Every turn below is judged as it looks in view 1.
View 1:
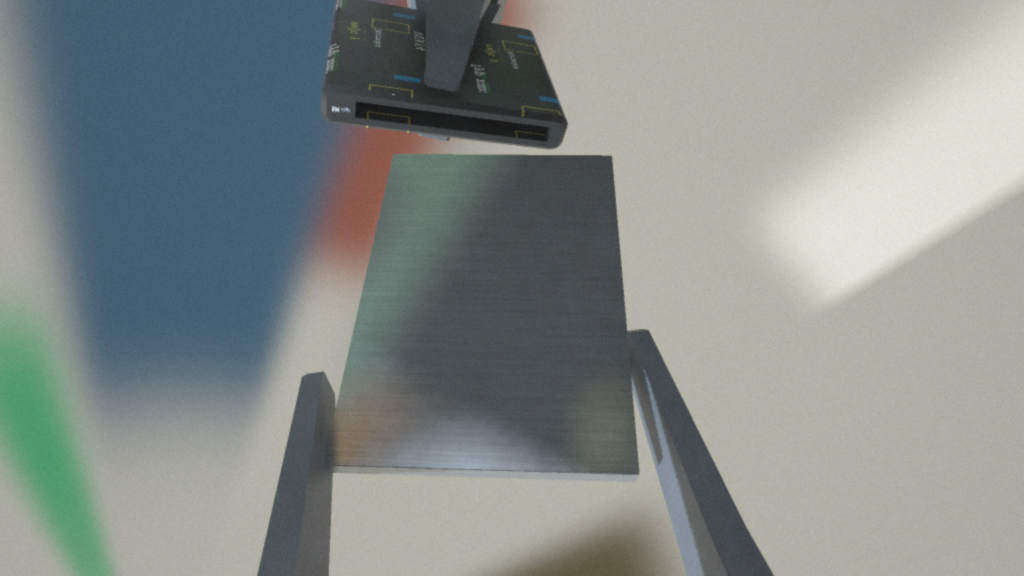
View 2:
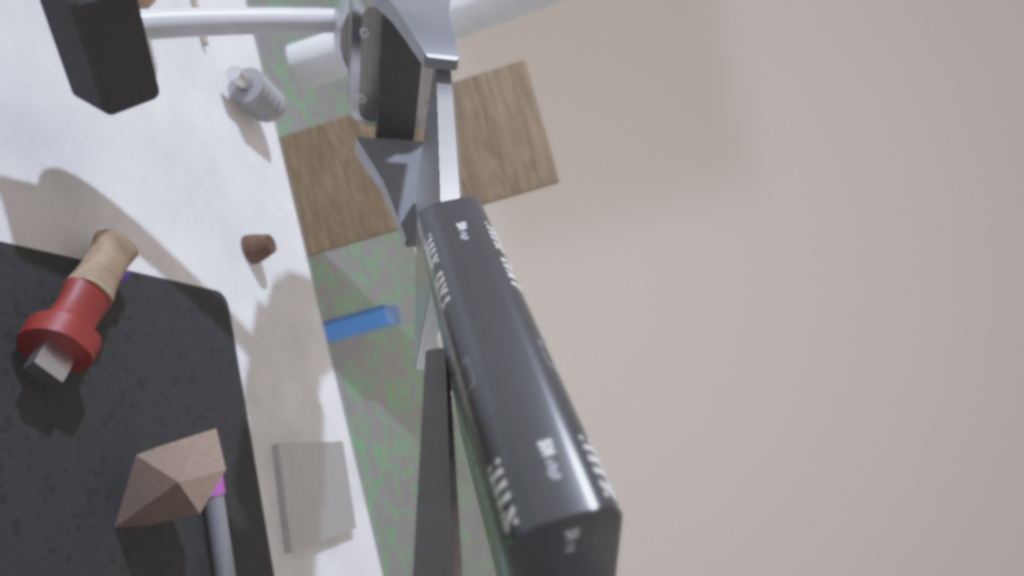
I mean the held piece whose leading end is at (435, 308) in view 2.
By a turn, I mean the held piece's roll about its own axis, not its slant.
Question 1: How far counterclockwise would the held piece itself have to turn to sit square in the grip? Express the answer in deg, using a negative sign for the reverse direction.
-0.7
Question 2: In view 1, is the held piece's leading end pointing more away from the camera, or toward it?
away
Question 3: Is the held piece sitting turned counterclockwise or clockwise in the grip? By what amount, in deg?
counterclockwise, 0.7 degrees
